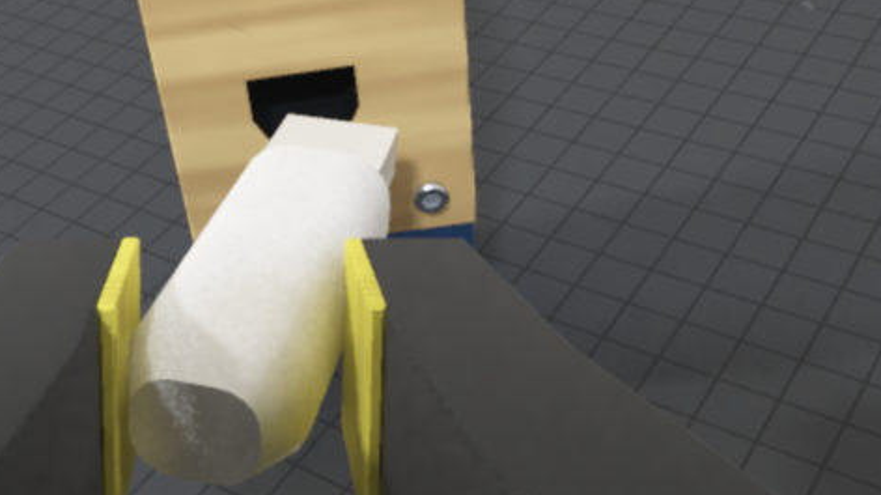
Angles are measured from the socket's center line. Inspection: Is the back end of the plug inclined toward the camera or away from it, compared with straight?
The back end is inclined 14° toward the camera.
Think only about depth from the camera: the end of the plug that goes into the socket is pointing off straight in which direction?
Away from the camera
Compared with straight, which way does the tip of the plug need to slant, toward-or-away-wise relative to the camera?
Toward the camera
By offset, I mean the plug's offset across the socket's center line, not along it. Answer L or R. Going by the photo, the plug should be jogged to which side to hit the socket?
L
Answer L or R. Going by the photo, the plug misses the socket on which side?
R
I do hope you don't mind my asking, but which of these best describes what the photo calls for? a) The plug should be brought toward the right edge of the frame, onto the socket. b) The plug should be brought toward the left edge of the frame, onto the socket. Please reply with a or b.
b
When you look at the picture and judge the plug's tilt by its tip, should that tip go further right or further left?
The tip should go further left.
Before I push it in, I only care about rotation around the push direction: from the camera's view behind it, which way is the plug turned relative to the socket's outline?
Clockwise
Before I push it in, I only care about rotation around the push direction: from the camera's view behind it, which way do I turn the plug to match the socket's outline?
Counterclockwise
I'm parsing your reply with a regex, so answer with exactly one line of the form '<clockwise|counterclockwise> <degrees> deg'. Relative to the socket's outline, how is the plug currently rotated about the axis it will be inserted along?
clockwise 9 deg
